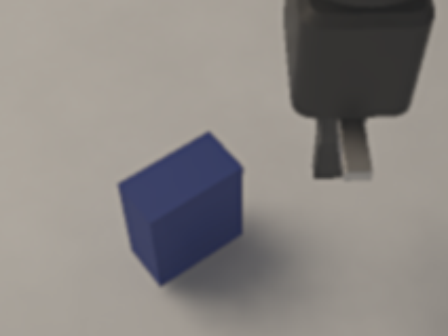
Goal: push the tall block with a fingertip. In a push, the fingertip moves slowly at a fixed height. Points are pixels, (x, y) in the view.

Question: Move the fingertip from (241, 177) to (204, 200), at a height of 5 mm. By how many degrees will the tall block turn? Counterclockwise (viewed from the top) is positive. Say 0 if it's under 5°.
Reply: 8

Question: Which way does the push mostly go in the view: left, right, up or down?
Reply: left
